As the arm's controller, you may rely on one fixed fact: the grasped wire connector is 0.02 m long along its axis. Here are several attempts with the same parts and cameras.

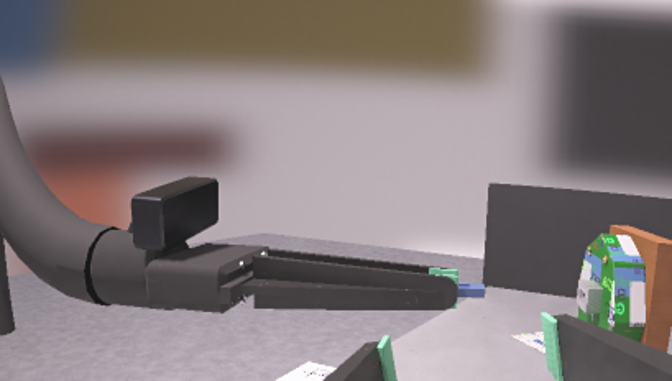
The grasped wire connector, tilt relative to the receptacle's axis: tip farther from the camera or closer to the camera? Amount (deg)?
0 degrees
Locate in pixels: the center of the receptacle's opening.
[581, 295]

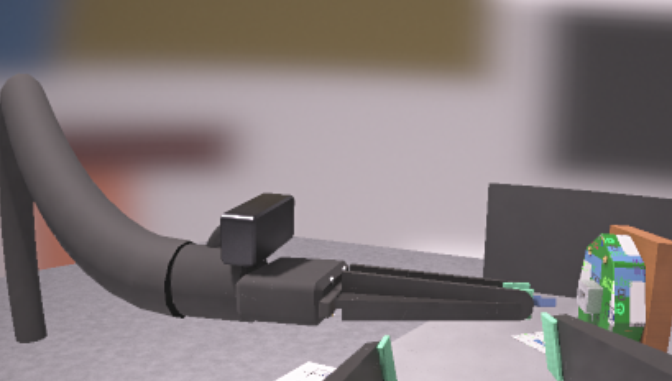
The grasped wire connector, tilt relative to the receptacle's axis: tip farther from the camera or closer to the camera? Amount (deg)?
0 degrees
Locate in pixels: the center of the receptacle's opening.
[581, 295]

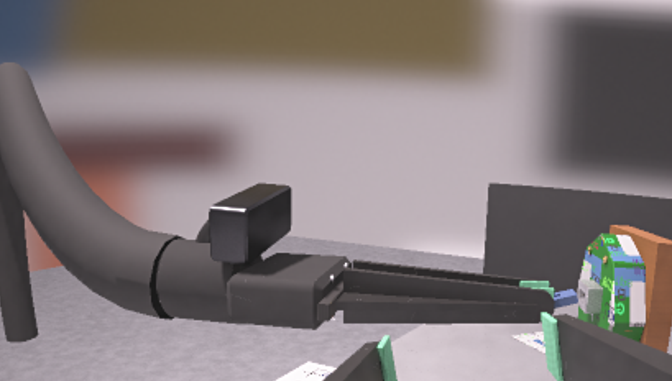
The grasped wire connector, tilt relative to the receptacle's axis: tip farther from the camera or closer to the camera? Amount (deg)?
Closer, 4 degrees
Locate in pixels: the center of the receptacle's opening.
[581, 295]

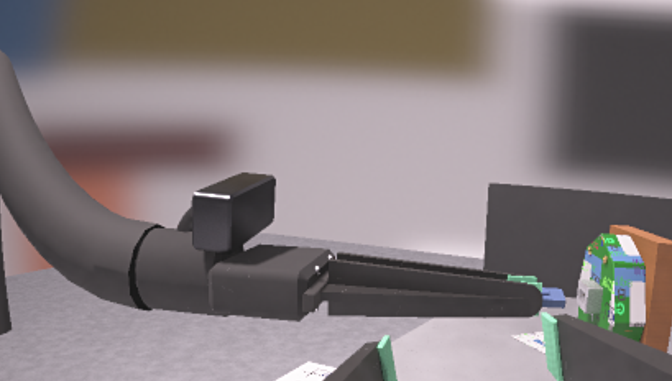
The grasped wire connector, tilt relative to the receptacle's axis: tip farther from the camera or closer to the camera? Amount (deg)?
Farther, 3 degrees
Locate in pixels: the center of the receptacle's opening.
[581, 295]

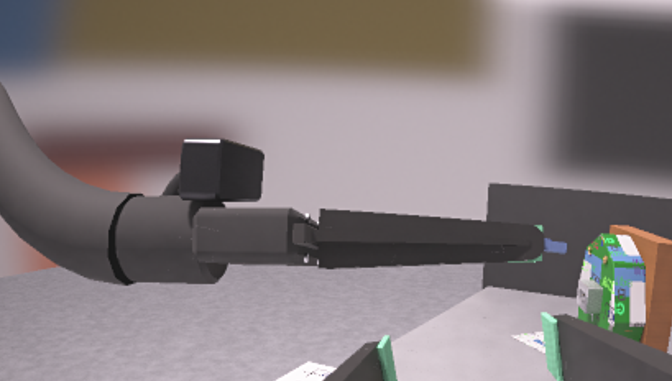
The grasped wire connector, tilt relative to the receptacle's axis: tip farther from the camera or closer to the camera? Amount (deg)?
Closer, 9 degrees
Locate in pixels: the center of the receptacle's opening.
[581, 295]

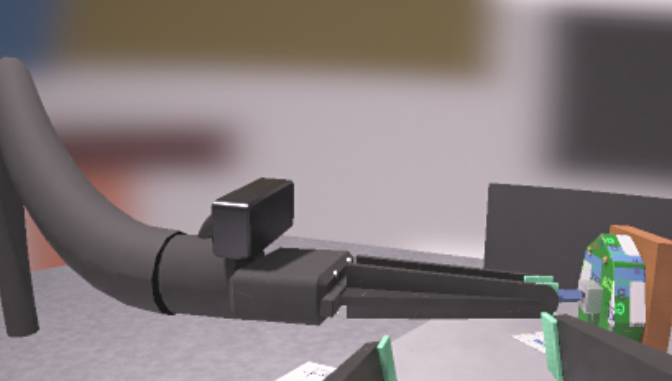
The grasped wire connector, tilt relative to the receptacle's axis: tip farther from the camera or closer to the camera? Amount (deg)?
Closer, 1 degree
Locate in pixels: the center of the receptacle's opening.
[581, 295]

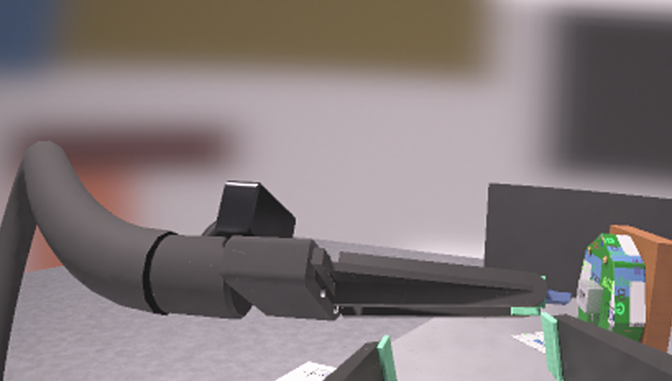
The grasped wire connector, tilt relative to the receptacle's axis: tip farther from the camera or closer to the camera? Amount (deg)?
Closer, 1 degree
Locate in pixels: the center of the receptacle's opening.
[581, 295]

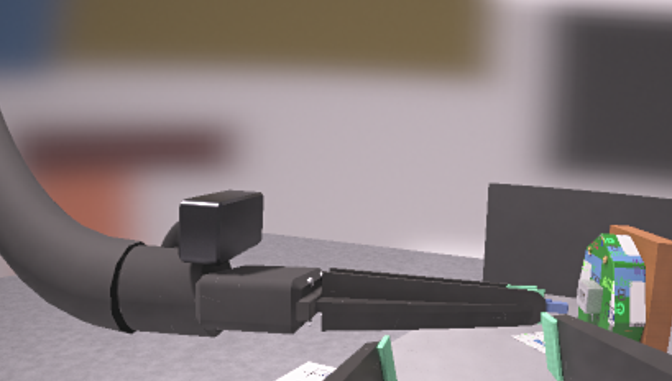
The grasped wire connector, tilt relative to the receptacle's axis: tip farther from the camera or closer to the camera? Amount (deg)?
Closer, 8 degrees
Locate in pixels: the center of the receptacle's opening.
[581, 295]
